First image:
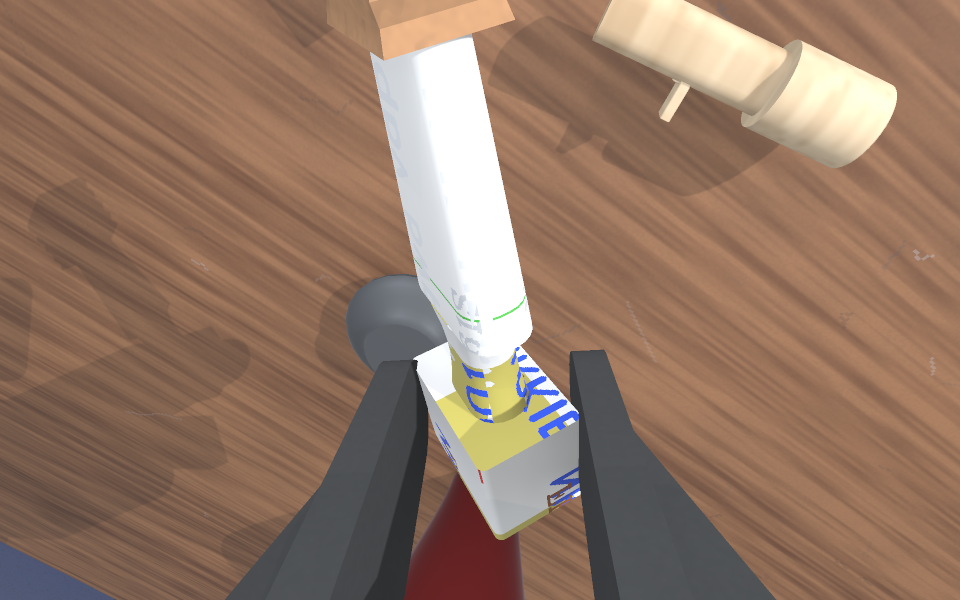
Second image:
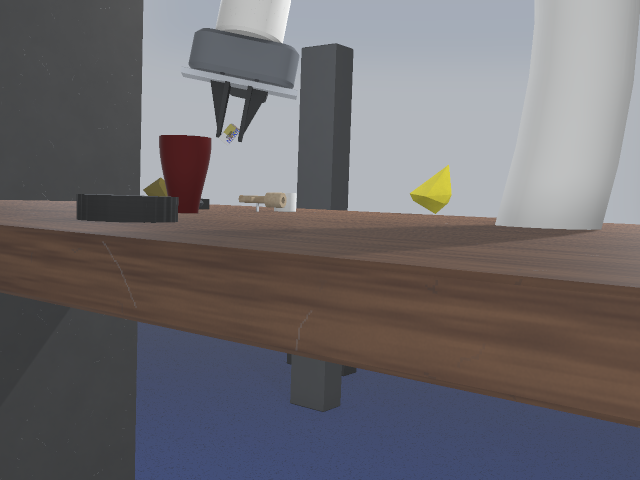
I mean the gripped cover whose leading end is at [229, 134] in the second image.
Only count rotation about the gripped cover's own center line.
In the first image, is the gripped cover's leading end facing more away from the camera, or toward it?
Away
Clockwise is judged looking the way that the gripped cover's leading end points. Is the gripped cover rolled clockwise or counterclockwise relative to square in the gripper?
Counterclockwise
